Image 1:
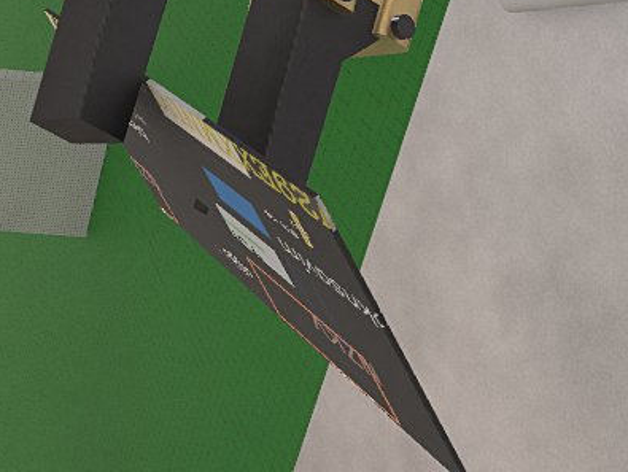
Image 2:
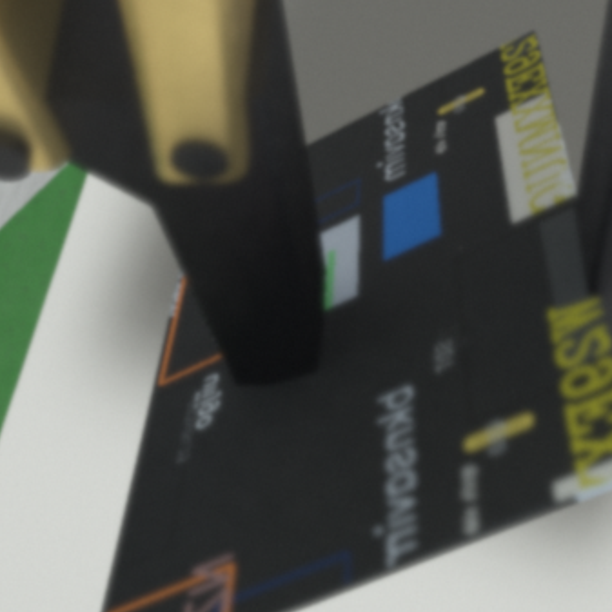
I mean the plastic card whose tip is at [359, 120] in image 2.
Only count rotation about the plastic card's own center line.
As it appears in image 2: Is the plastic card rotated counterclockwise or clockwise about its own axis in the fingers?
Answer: counterclockwise

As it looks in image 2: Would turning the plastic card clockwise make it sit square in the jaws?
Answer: yes

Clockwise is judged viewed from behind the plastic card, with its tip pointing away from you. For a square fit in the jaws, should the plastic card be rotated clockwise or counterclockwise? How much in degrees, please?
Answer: clockwise, 27.4°

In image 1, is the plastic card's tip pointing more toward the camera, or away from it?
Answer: toward

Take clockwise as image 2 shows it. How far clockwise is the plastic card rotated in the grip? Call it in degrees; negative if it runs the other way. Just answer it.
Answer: -27.4
